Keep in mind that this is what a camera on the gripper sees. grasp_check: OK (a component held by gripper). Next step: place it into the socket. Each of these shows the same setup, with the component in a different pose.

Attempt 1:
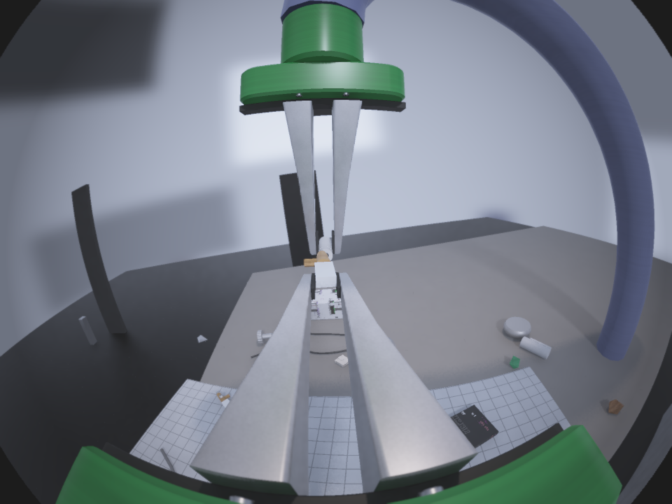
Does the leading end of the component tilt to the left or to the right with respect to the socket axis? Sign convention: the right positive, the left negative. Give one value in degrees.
-3

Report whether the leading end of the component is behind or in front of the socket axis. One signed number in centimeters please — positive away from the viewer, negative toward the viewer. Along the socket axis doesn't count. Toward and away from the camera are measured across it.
-0.44

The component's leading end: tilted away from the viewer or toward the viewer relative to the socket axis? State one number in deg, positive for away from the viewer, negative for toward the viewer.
0
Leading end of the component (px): (321,252)

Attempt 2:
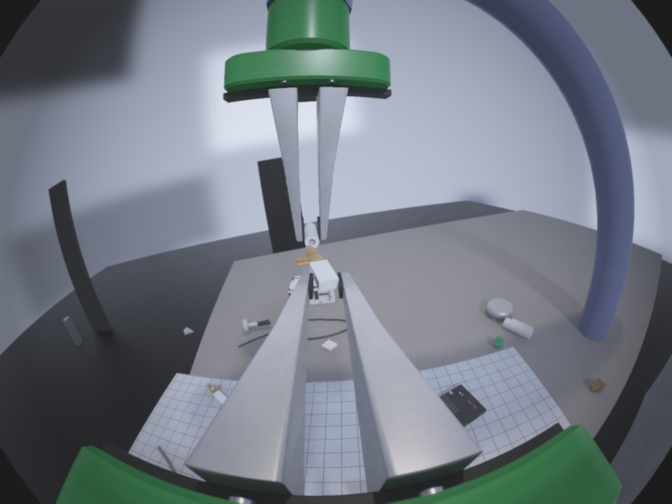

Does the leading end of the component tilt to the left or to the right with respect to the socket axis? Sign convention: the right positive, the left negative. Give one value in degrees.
-11

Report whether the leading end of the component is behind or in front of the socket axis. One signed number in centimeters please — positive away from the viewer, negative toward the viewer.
-0.05

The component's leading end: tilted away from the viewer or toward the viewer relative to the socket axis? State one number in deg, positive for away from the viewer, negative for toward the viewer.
-5
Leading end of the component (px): (308,247)

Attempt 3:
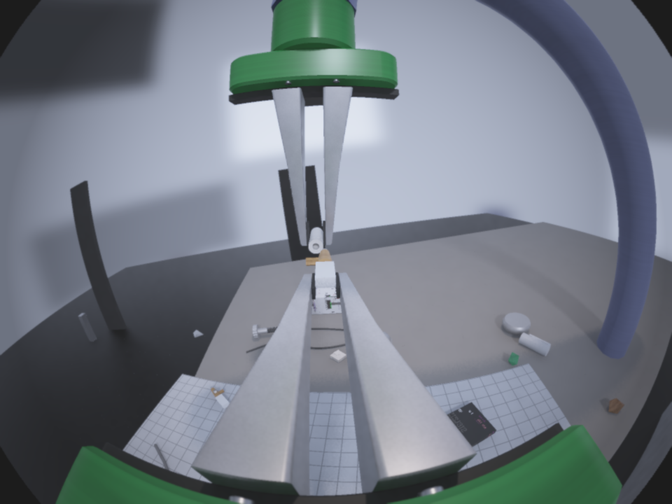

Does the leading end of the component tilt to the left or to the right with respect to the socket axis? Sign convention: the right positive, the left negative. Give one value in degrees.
0

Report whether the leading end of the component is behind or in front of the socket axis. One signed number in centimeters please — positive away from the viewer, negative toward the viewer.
0.27

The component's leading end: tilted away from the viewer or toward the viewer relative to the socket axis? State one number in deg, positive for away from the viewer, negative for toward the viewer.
-1
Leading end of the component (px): (324,251)

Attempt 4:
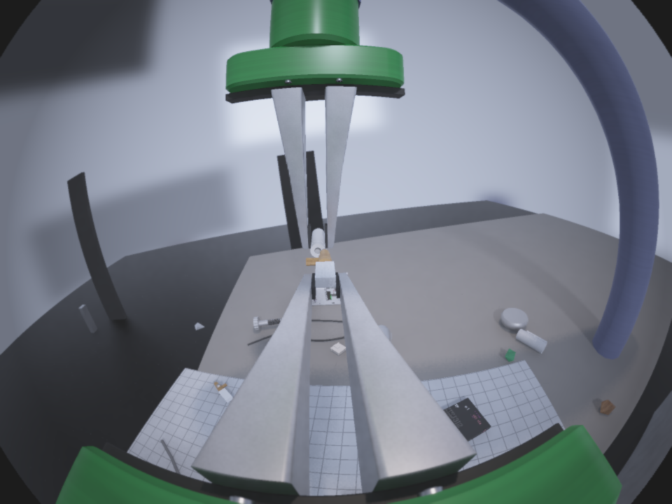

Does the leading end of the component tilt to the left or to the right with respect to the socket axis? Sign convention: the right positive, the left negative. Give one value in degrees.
0

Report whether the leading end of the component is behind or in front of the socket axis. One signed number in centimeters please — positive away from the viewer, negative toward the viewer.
0.02

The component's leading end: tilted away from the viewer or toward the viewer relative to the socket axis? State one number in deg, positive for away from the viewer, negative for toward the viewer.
3
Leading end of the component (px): (324,251)

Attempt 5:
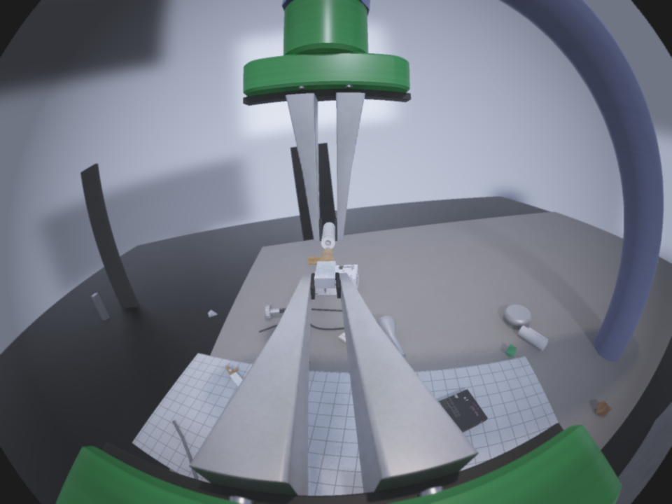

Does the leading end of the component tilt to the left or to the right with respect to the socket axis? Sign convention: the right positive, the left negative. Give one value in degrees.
1

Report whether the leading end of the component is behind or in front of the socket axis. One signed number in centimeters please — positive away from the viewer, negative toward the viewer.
-0.23

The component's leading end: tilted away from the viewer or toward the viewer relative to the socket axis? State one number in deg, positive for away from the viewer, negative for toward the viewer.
3
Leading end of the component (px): (328,250)

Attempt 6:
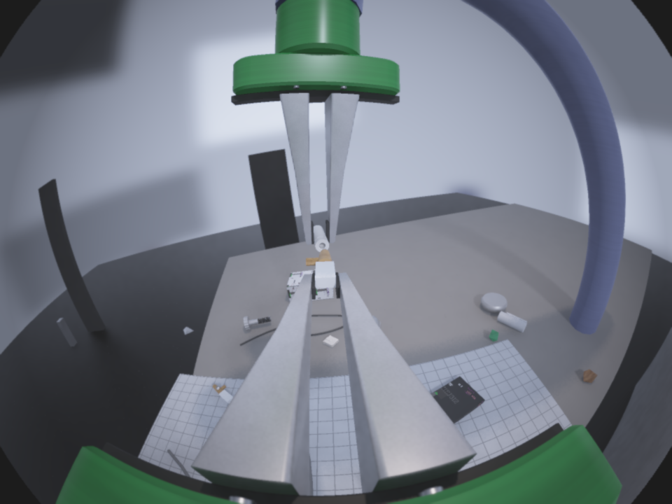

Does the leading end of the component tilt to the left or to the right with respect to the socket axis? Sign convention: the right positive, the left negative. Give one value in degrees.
6

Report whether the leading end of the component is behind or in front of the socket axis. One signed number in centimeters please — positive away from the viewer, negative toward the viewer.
-0.13

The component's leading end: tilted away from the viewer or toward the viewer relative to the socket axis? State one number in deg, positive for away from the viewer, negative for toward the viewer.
6
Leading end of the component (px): (324,251)

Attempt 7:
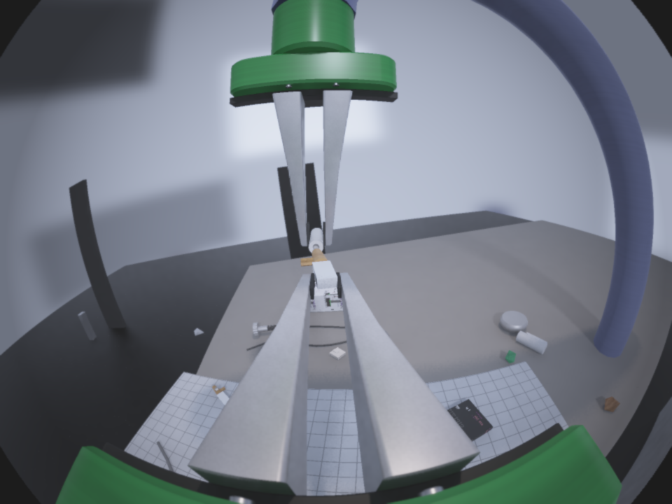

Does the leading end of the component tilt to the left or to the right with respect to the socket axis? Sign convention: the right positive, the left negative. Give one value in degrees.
-9

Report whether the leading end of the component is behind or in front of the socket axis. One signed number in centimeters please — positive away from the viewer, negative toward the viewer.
-0.01

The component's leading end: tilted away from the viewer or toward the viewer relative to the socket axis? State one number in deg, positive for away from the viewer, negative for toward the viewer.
-1
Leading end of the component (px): (315,250)

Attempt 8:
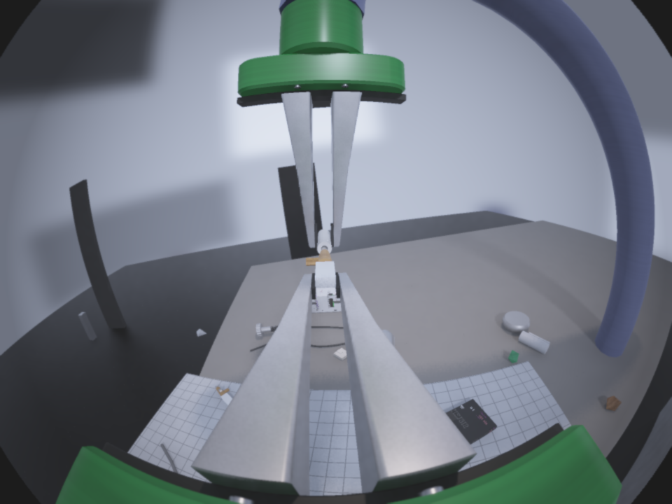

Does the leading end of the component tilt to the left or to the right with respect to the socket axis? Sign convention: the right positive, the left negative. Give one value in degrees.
0

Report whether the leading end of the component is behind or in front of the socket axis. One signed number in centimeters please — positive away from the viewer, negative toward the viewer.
0.00

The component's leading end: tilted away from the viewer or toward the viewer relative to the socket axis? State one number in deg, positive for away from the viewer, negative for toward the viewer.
0
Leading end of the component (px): (324,251)
